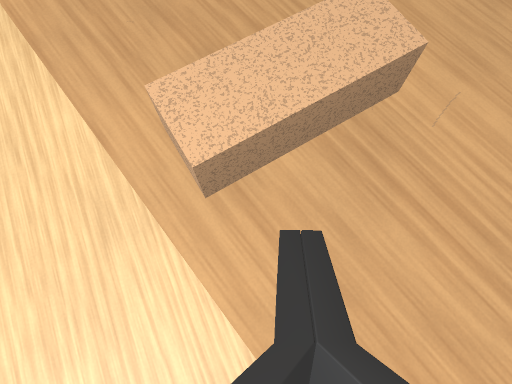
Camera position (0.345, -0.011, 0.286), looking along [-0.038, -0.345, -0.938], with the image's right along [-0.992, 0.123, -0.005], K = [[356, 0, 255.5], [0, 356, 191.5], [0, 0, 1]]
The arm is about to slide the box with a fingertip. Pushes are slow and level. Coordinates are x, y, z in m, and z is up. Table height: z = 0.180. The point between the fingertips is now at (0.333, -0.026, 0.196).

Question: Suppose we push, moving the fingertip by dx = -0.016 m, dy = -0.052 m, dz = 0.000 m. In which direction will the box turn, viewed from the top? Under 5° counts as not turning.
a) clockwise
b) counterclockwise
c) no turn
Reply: b
